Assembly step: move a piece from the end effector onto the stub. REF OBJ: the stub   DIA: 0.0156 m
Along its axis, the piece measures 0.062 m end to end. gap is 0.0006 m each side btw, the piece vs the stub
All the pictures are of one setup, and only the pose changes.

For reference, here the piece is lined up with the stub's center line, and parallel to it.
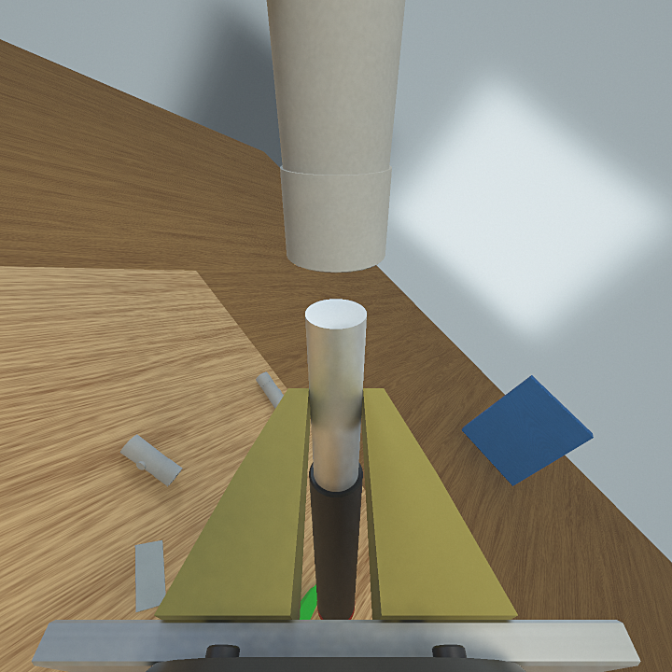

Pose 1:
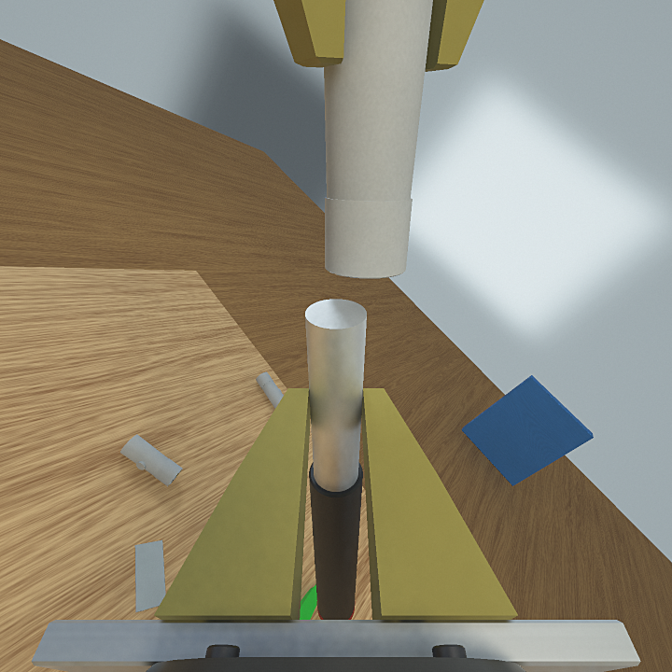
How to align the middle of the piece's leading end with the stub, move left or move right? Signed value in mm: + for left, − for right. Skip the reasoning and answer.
+7.4
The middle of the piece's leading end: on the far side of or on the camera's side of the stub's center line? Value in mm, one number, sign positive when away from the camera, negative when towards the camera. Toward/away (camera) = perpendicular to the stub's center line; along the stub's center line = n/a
+15.3
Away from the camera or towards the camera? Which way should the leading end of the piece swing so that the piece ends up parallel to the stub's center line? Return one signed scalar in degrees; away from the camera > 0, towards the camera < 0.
+8
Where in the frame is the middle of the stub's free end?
(336, 312)

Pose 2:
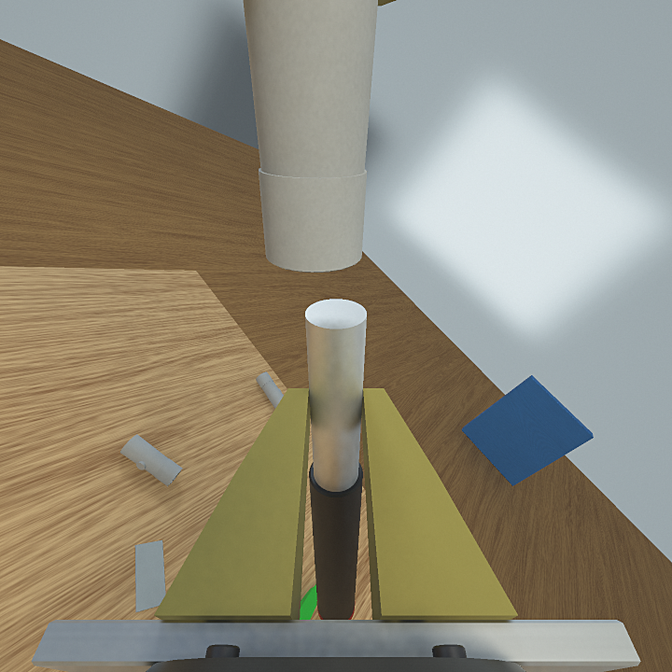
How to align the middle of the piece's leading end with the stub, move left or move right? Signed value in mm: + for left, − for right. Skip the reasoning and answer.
-5.0
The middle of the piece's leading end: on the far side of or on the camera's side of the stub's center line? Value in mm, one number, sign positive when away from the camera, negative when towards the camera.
+2.2
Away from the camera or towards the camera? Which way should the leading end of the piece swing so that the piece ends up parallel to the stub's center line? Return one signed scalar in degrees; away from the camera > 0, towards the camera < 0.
+1
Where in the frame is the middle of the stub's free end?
(336, 312)

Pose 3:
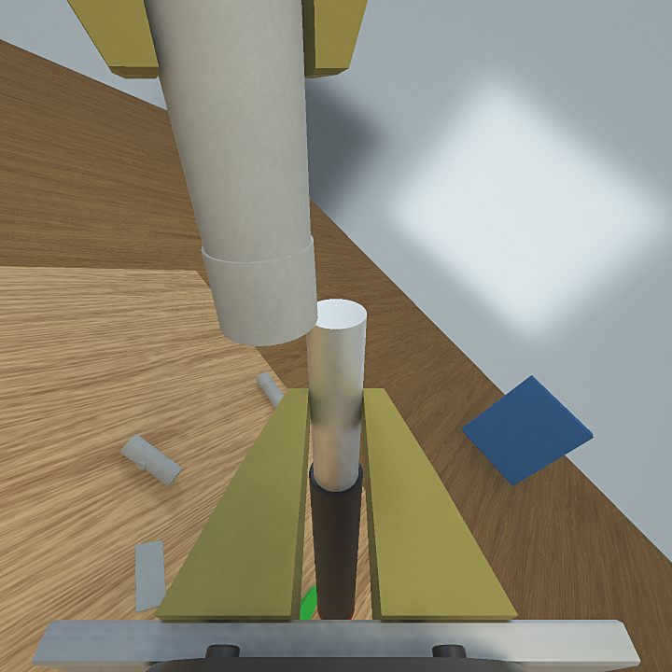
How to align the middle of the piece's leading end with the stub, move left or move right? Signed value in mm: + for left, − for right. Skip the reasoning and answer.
-16.0
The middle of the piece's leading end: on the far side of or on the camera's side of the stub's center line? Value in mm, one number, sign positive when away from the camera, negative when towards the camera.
-5.6
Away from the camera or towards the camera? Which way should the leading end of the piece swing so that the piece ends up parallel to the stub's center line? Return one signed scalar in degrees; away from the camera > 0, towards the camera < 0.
-1
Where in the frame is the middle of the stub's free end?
(336, 312)

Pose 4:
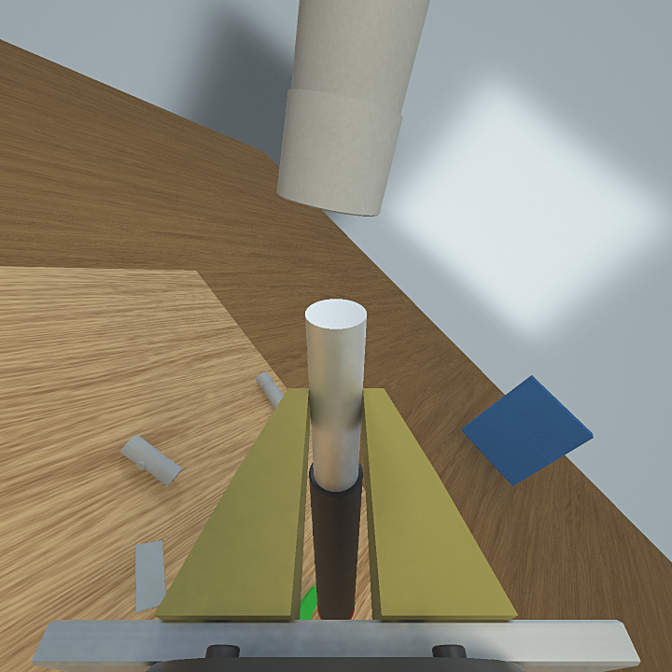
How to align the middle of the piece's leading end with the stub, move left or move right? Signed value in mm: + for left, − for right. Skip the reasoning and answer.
-1.6
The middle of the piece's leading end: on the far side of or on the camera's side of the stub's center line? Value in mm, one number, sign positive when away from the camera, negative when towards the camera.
+1.5
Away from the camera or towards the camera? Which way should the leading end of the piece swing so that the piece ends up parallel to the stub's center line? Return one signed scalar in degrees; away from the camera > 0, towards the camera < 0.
+5
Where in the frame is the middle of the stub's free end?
(336, 312)

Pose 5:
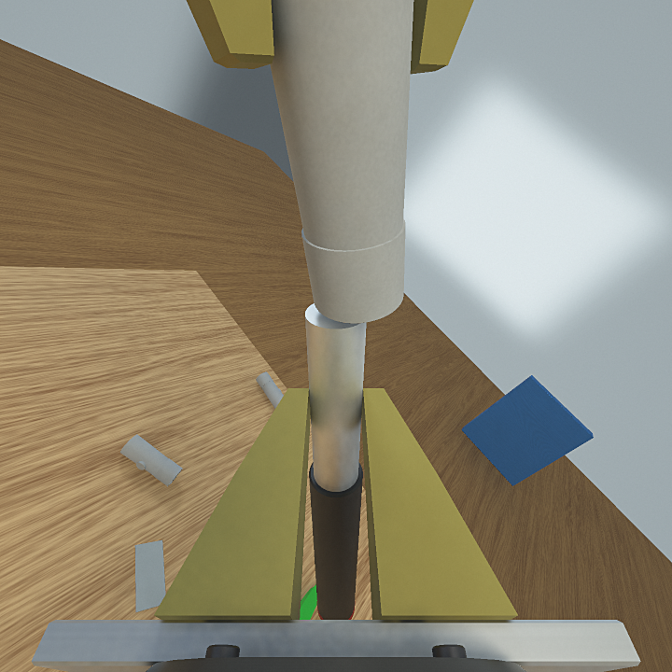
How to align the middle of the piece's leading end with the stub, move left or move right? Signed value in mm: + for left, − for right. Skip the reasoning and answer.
+5.5
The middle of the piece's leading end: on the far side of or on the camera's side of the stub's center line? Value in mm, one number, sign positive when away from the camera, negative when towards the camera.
+1.8
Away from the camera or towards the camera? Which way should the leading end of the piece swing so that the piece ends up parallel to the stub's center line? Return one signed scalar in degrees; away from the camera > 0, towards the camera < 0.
-9
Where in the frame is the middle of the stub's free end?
(336, 312)

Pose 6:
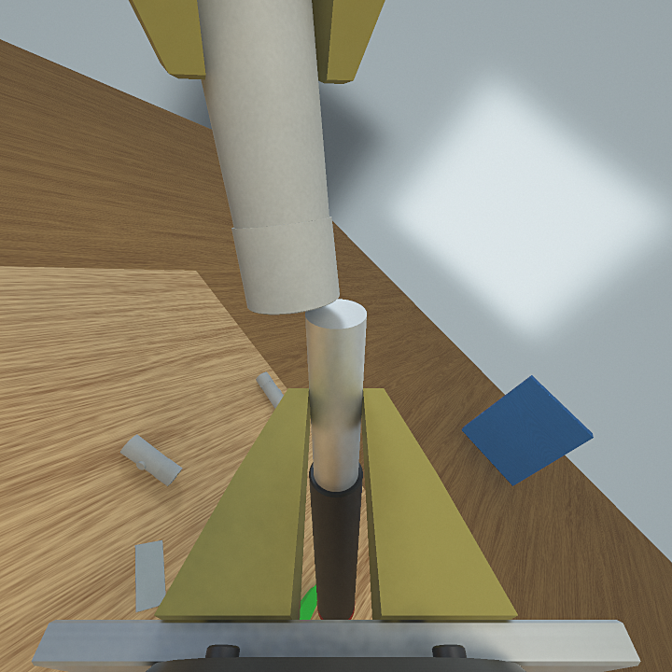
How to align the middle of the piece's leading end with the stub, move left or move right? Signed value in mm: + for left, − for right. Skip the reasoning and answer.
-10.3
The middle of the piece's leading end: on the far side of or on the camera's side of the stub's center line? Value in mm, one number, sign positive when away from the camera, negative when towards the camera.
-0.5
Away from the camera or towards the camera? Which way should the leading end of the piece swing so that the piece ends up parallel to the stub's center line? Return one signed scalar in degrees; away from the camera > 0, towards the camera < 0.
+12
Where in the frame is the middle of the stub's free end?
(336, 312)
